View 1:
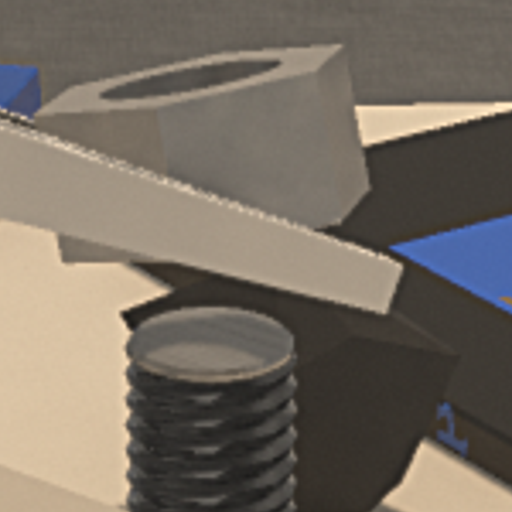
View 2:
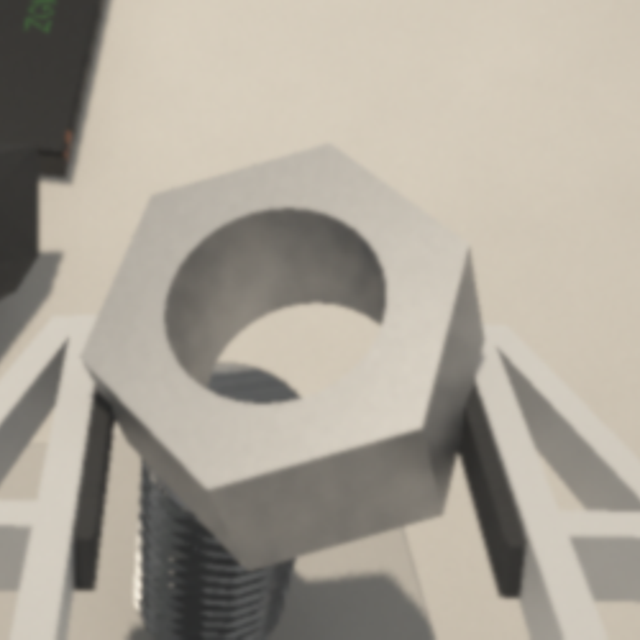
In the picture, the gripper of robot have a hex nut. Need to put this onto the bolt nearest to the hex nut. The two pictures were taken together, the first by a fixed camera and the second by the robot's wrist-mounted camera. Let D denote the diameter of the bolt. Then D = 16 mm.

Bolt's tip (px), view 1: x=210, y=338
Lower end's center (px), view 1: x=217, y=227
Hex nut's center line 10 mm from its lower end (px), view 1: x=197, y=118
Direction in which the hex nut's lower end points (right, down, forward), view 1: [0.18, 0.97, 0.16]
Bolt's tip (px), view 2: x=232, y=436
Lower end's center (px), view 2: x=306, y=393
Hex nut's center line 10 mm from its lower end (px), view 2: x=283, y=326
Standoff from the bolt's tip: 13.3 mm
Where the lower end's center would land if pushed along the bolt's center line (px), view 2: x=289, y=472
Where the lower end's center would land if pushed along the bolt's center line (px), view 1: x=217, y=363

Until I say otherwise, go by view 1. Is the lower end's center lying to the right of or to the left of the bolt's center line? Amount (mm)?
0.7 mm right

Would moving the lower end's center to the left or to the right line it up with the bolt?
Left

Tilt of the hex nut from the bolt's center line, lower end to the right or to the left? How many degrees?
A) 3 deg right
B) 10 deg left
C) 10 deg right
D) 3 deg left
C

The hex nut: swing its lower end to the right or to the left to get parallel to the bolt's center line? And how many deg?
10 deg left

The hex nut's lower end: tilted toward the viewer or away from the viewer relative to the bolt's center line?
Toward

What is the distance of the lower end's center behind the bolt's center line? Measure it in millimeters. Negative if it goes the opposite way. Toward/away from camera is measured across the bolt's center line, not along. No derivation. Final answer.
-5.8

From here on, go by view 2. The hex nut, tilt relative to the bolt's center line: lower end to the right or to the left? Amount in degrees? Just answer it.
16 deg right

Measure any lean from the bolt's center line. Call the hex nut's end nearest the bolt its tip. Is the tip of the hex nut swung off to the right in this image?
Yes.
